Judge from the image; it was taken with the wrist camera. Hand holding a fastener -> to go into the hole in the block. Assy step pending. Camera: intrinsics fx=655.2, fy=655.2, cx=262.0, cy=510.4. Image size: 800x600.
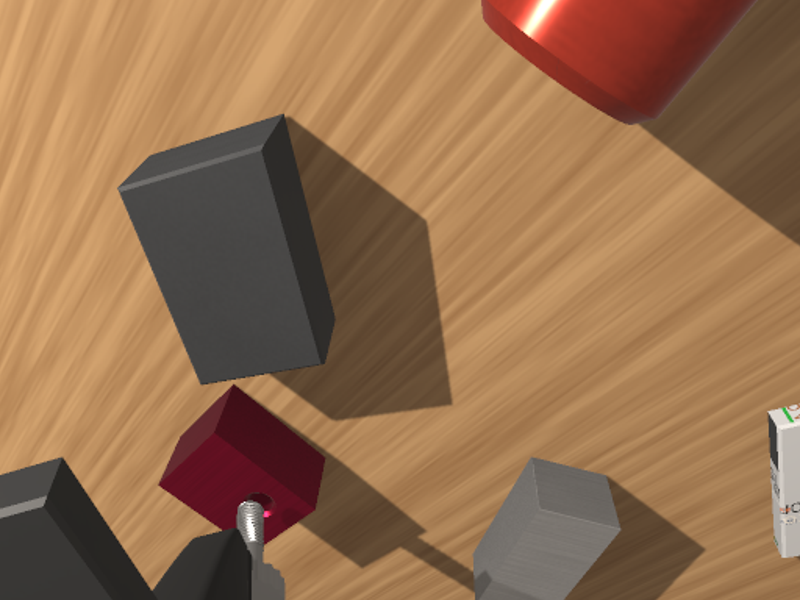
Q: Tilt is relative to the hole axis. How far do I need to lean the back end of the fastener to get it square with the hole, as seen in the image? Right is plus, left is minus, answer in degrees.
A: -10°
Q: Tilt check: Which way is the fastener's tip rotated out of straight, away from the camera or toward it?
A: The tip is rotated 6° away from the camera.
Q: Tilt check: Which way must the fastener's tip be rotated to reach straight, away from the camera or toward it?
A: The tip must be rotated 6° toward the camera.
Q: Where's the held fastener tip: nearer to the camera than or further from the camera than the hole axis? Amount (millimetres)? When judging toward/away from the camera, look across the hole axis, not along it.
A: 3.1 mm nearer
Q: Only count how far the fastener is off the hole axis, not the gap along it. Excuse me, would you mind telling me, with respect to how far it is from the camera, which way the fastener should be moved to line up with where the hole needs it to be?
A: Farther from the camera
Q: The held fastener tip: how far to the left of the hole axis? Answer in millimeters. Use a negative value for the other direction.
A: 1.6
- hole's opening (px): (259, 504)
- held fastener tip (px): (250, 510)
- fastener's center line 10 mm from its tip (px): (249, 541)
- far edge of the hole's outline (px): (256, 513)
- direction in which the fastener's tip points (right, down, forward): [0.00, -0.66, 0.75]
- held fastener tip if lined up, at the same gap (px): (254, 521)
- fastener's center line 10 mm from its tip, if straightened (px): (240, 542)
